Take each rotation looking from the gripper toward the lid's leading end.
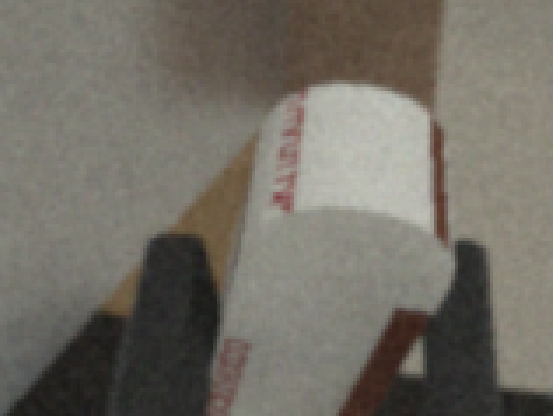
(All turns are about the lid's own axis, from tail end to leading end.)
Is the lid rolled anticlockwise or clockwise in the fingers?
clockwise
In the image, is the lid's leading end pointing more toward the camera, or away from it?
away
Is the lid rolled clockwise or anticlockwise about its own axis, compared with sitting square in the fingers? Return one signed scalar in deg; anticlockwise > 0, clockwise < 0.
-16
